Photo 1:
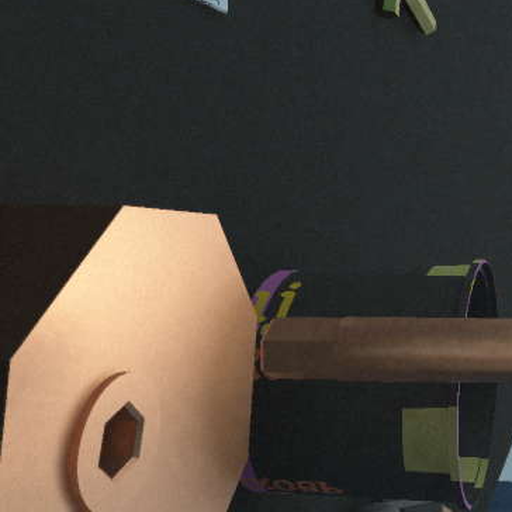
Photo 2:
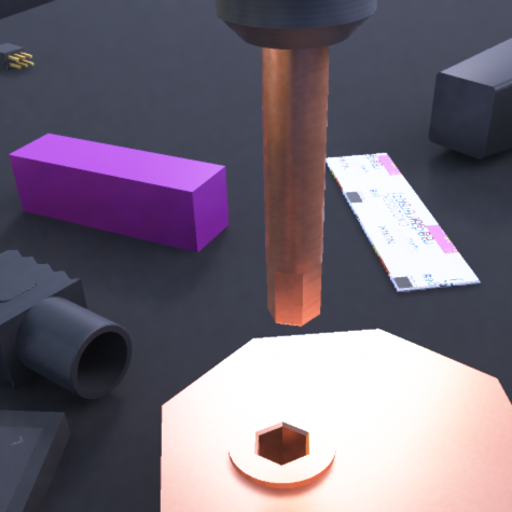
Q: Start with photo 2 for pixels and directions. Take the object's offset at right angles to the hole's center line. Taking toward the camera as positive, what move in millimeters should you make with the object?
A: 12.3 mm

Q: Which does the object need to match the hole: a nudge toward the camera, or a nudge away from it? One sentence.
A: It needs a nudge toward the camera.

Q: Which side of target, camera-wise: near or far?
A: Far.

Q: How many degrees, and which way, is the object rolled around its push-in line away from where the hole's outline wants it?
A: 18° counterclockwise.

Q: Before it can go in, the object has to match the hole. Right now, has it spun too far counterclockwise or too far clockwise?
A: counterclockwise

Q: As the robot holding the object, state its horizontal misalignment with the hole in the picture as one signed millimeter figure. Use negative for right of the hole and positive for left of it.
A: -1.9 mm
